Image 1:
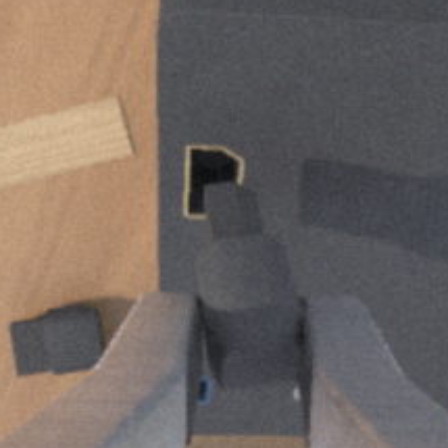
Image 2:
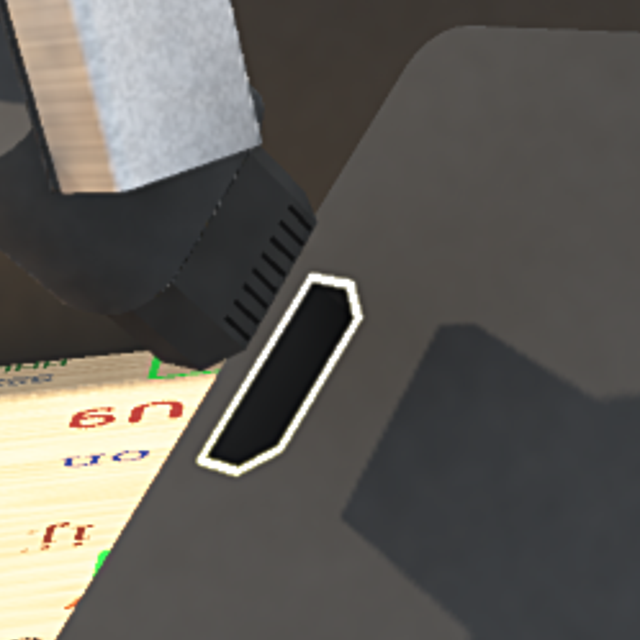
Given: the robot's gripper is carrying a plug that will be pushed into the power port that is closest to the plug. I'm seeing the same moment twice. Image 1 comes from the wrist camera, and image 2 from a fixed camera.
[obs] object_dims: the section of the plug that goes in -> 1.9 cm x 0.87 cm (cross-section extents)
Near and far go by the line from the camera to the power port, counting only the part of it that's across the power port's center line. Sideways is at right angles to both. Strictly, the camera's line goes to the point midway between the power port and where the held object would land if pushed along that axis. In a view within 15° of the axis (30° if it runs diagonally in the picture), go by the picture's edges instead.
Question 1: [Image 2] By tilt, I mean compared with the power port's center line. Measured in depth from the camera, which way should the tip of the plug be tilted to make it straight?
Toward the camera

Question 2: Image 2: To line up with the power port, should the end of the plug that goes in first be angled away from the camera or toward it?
toward

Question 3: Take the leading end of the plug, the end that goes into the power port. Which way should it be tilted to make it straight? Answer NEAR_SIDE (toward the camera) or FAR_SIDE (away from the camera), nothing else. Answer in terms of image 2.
NEAR_SIDE

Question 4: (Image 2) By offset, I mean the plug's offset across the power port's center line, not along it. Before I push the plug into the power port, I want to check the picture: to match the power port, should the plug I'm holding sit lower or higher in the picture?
lower

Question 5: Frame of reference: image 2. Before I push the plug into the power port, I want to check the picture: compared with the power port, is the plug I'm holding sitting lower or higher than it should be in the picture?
higher

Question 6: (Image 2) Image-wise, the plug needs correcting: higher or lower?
Lower

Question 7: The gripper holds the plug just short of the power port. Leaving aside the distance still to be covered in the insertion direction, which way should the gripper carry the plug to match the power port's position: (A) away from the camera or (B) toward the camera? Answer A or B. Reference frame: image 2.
A

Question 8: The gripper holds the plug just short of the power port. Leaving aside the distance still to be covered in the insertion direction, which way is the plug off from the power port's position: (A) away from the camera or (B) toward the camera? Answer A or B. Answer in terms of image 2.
B

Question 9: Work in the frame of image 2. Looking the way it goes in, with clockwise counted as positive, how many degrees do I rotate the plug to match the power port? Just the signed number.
+4

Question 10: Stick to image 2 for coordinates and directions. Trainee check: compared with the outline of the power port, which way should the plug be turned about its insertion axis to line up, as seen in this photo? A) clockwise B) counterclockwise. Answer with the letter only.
A
